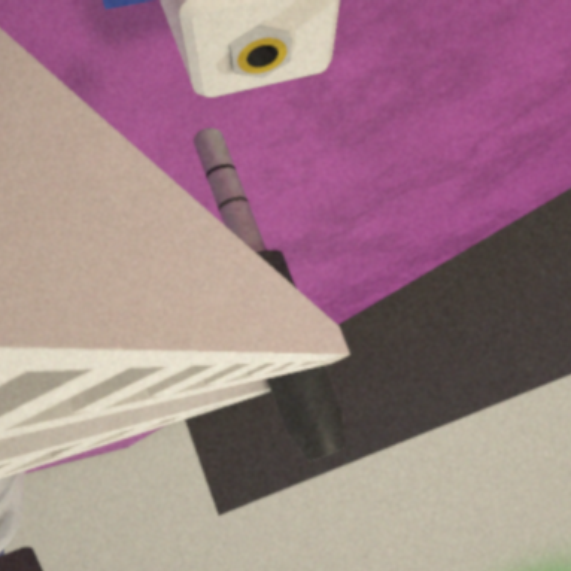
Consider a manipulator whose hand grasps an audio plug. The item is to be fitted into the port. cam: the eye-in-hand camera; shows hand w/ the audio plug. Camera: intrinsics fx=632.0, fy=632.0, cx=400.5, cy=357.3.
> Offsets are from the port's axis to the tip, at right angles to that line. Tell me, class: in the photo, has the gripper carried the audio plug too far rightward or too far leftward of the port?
It has carried it too far leftward.

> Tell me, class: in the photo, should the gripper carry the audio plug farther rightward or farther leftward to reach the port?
It should carry it farther rightward.

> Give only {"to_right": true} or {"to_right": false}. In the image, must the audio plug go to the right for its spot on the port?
{"to_right": true}

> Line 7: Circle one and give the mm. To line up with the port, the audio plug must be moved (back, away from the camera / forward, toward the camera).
Forward, toward the camera, 6.8 mm

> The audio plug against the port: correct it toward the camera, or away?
toward the camera

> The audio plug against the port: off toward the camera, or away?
away
